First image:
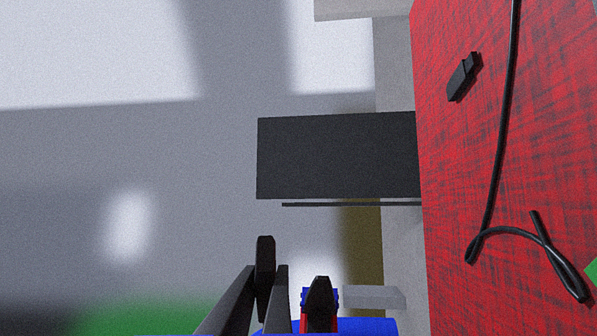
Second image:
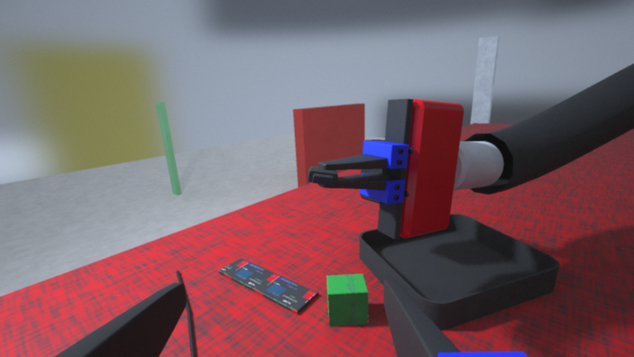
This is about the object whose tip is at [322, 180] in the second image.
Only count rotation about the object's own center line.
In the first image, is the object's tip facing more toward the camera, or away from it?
away

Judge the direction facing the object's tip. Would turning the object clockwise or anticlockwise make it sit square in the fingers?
anticlockwise
